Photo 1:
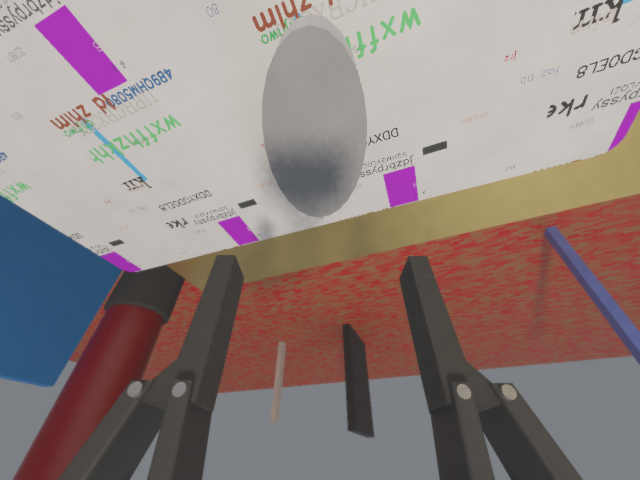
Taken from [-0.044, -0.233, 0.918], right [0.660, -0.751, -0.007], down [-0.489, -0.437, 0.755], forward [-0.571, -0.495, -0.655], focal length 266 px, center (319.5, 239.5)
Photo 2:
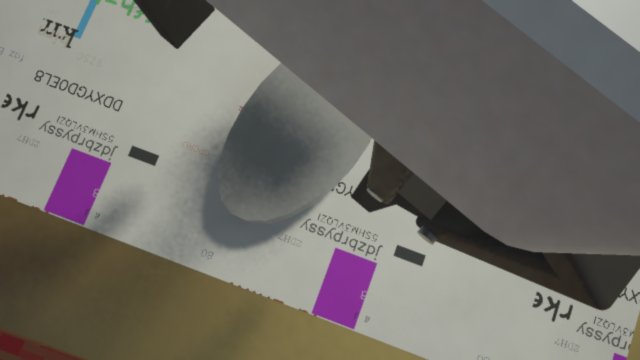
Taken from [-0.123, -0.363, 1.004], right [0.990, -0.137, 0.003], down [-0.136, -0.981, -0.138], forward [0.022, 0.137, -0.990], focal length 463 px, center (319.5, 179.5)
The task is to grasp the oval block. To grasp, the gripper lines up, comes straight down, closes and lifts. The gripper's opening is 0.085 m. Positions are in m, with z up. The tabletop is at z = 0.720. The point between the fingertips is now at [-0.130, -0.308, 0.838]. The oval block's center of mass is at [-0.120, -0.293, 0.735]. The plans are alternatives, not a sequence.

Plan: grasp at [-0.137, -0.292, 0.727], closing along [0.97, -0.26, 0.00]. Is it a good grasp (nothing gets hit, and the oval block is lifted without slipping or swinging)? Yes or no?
No

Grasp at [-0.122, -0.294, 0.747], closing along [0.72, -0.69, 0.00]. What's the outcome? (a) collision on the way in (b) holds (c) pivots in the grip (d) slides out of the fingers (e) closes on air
b

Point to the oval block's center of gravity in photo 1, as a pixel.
[315, 136]

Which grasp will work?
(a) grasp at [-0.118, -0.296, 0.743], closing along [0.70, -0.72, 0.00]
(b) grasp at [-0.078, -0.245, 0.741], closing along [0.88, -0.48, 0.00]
(a)

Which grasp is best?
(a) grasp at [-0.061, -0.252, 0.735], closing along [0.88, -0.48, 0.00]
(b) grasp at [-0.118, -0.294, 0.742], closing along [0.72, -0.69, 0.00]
(b)

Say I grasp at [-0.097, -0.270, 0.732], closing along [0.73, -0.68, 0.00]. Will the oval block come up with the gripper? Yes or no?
Yes

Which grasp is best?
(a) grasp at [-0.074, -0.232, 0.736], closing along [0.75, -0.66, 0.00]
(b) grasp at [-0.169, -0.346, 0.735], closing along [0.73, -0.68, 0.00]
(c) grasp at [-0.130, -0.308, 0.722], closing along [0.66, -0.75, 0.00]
(c)

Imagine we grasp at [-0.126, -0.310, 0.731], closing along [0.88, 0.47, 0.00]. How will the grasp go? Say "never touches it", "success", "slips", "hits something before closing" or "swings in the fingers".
hits something before closing

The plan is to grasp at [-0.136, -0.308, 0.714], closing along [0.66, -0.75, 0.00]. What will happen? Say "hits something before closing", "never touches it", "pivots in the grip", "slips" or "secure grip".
hits something before closing

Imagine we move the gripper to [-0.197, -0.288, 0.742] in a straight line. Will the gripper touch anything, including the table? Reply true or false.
true
